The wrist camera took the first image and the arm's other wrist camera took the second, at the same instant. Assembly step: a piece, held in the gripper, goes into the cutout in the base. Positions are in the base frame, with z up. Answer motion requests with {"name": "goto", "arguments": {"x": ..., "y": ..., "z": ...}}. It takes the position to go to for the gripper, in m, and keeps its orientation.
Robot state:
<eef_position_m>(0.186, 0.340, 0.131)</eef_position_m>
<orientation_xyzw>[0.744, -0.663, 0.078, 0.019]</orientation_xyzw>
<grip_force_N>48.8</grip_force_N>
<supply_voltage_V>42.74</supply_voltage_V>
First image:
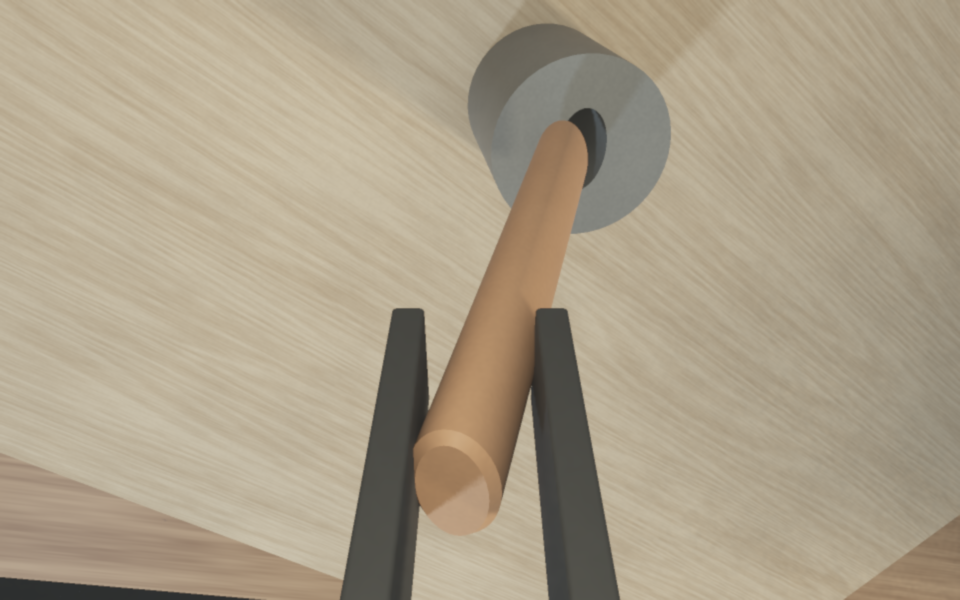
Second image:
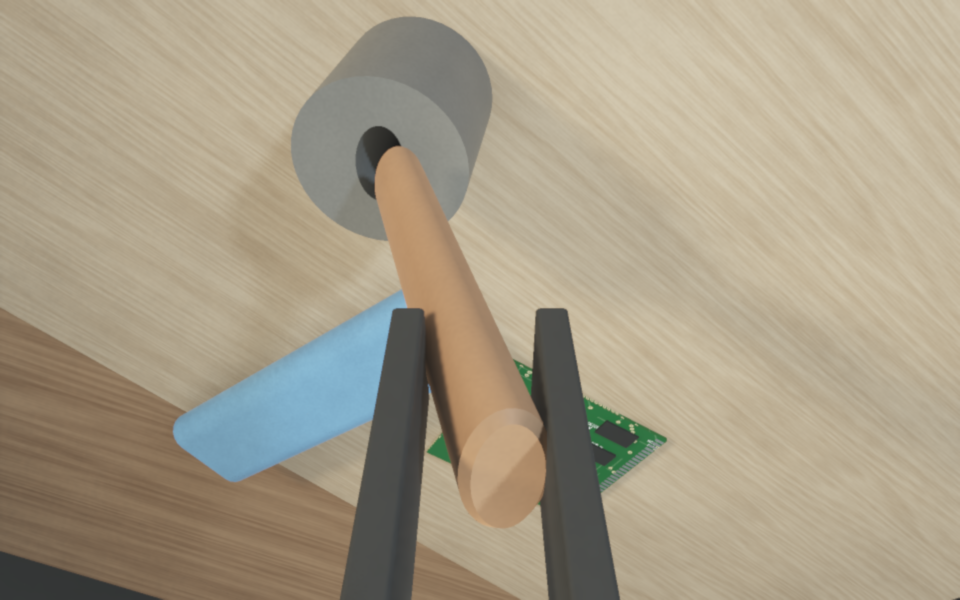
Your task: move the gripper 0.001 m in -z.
{"name": "goto", "arguments": {"x": 0.186, "y": 0.340, "z": 0.130}}
